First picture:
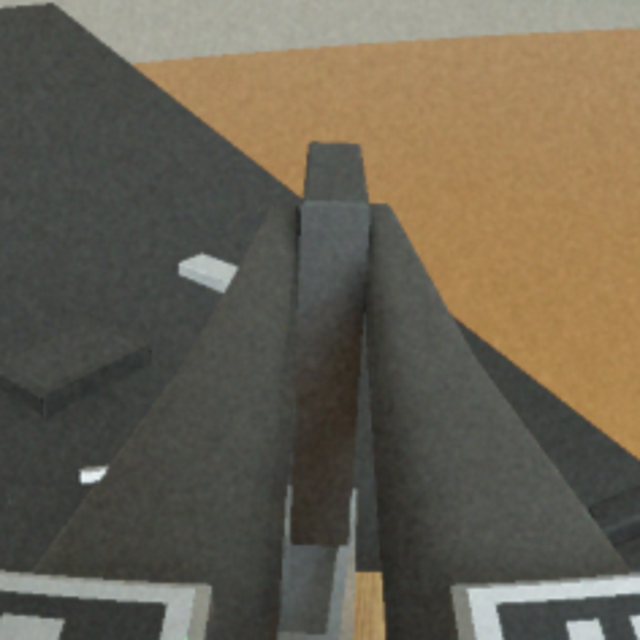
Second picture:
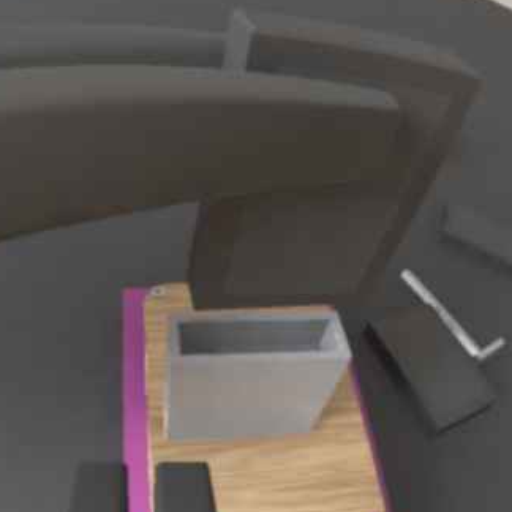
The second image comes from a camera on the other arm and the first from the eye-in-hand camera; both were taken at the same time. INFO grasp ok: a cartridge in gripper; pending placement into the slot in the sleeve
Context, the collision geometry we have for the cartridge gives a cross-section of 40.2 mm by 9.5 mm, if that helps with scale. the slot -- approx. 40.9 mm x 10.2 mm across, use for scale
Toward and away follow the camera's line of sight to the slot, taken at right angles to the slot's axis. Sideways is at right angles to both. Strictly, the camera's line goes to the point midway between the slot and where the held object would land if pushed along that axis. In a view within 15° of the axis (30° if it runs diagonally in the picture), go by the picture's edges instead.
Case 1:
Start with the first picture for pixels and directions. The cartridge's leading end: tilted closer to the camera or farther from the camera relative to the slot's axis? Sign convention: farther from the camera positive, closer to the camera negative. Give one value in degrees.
-4

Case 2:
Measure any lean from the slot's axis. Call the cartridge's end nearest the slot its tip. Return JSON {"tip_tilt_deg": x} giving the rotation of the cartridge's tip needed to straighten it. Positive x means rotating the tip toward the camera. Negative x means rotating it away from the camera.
{"tip_tilt_deg": -4}

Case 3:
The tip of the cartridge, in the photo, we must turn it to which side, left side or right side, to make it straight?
right

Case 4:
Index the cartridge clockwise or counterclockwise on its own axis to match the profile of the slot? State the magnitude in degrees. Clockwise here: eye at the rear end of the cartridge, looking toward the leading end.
clockwise, 5°

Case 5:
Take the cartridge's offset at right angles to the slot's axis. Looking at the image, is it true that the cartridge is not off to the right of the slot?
No

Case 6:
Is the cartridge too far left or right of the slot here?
right
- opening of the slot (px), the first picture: (309,557)
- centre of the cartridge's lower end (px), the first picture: (320,482)
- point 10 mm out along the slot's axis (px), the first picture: (308,517)
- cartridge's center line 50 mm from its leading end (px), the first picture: (332,219)
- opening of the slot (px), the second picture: (260,335)
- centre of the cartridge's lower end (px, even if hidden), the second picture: (278,292)
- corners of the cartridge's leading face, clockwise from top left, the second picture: (188,280), (347,276), (359,303), (195,310)
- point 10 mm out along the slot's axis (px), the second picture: (267,309)
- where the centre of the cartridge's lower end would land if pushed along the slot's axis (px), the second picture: (263,342)
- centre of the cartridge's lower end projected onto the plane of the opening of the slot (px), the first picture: (320,556)

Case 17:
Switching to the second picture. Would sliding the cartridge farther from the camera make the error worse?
No
